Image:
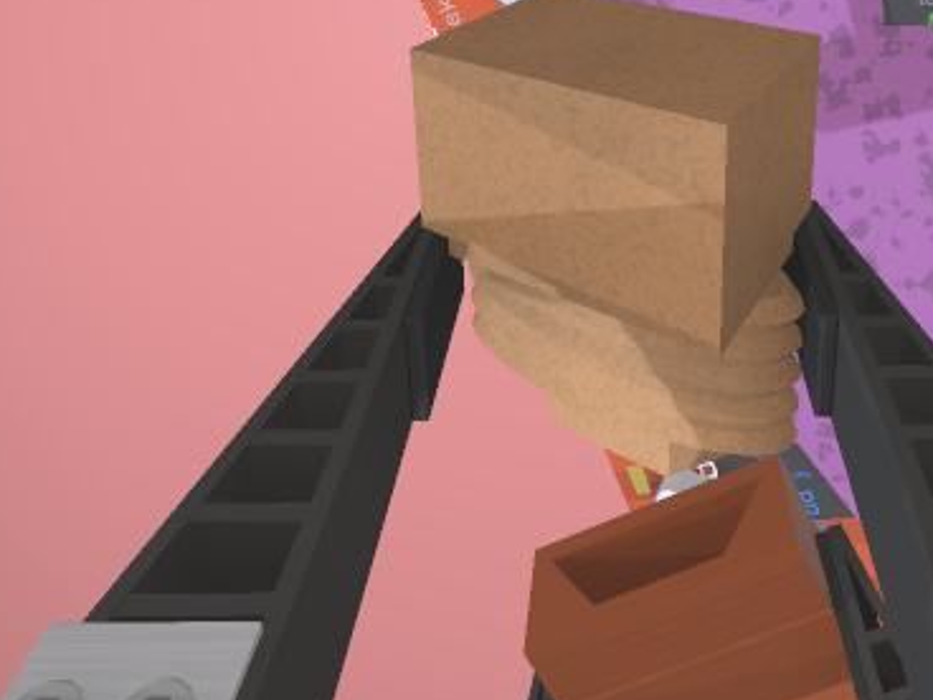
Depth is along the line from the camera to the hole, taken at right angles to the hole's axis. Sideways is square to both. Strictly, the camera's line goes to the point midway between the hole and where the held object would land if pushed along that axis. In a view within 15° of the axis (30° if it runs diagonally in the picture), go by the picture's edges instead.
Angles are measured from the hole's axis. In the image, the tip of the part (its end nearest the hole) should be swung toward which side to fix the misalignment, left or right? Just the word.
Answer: right
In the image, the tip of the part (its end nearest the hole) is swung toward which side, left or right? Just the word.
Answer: left
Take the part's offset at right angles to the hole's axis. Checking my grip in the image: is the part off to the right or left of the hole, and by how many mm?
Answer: Right, 4.4 mm
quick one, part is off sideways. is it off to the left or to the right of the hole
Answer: to the right
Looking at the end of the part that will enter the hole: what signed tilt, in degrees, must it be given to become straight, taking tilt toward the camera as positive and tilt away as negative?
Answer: 12°
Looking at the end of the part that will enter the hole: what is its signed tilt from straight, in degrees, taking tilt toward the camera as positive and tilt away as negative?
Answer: -12°
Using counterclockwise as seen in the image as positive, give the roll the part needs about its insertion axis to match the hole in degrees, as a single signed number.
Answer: 31
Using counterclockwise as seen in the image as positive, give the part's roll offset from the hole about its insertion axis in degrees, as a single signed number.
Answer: -31
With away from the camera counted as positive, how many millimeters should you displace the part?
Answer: 6.5 mm
